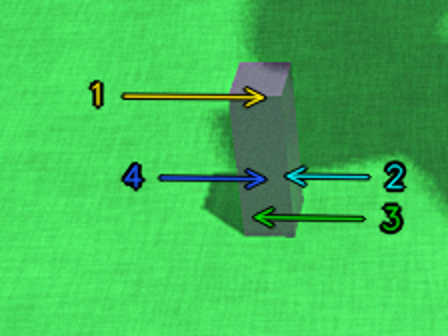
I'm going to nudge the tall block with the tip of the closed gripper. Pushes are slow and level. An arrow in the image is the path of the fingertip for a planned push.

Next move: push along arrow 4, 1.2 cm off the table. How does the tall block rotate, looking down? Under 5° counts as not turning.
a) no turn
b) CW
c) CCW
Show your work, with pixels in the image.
The push goes from (161, 177) to (263, 179).
In the image, it goes mostly right.
The center of mass is at (267, 150). Projected to the push's height, it's at (272, 193).
The push's line passes above the center of mass.
Pushing right, above the center of mass, turns it clockwise.
Answer: b
